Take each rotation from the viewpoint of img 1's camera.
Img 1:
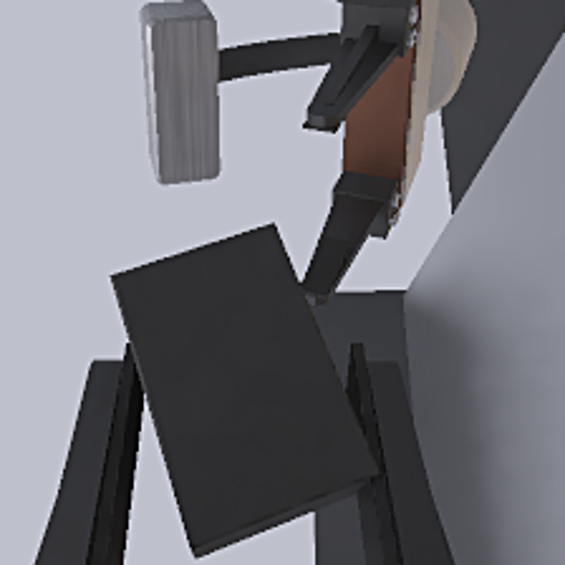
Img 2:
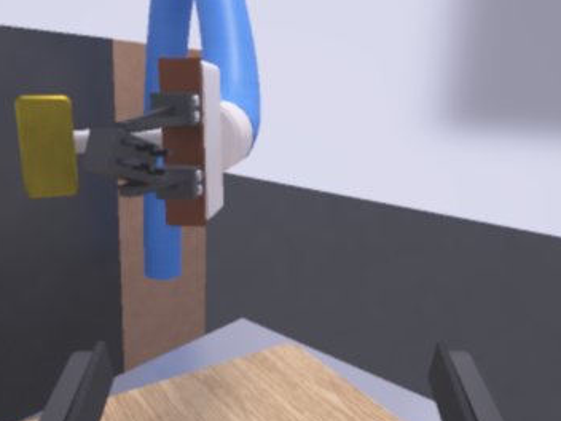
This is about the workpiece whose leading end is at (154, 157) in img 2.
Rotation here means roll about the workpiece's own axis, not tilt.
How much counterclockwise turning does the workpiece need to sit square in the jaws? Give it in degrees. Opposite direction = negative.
-20
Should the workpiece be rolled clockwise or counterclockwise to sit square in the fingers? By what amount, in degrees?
20° clockwise
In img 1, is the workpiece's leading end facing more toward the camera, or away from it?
Away
